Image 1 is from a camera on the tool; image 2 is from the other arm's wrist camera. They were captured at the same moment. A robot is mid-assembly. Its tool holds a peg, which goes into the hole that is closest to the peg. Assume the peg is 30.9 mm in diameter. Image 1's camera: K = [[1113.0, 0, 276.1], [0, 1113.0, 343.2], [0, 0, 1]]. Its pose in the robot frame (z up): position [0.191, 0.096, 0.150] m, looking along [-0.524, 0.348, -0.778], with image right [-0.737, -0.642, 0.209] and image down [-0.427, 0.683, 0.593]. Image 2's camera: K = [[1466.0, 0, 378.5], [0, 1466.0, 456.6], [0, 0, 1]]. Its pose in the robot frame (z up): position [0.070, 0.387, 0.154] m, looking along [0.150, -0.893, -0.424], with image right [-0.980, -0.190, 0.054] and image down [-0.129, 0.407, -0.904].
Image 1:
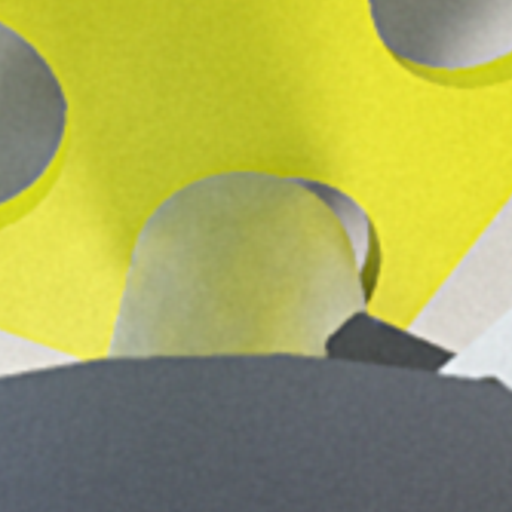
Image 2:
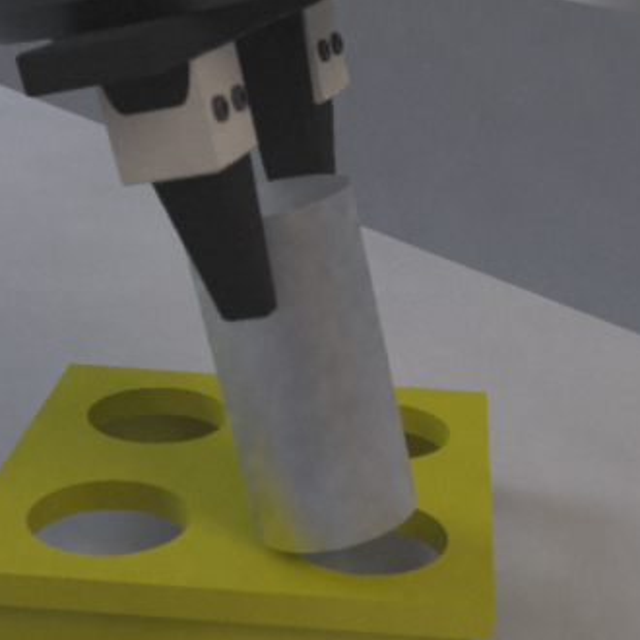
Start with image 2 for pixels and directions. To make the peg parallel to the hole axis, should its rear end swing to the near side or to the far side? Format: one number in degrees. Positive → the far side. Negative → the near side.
-3
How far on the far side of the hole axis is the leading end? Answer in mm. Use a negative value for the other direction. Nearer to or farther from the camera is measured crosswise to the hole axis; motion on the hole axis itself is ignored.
-0.3
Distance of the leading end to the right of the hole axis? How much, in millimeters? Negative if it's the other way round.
-5.8
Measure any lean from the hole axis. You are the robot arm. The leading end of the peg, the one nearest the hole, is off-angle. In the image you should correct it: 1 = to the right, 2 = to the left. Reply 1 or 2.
2
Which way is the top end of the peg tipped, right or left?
It's tipped left.
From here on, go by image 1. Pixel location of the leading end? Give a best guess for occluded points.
(244, 280)
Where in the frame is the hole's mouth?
(275, 275)
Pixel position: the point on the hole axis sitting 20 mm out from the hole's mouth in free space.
(308, 361)
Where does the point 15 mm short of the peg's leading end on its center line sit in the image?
(243, 329)
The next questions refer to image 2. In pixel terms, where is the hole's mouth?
(366, 534)
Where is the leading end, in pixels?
(337, 514)
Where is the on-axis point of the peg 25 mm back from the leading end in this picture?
(308, 392)
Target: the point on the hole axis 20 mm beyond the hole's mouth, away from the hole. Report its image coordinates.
(372, 439)
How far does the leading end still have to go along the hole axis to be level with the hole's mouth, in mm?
4.1 mm
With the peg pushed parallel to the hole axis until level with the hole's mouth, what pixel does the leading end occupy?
(336, 533)
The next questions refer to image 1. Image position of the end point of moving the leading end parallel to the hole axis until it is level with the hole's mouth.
(238, 264)
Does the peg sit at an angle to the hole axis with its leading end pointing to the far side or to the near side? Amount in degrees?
13° to the far side
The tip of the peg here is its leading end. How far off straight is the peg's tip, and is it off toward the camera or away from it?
13°, away from the camera
